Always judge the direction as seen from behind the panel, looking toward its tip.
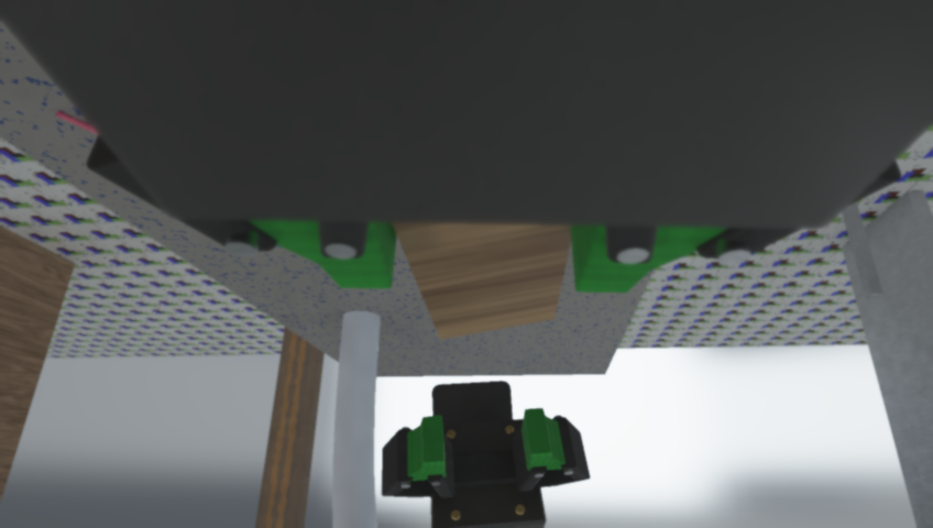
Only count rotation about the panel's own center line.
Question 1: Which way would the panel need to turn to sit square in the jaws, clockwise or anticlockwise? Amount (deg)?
Clockwise, 10°
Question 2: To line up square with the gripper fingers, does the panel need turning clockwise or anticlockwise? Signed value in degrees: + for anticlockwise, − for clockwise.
-10
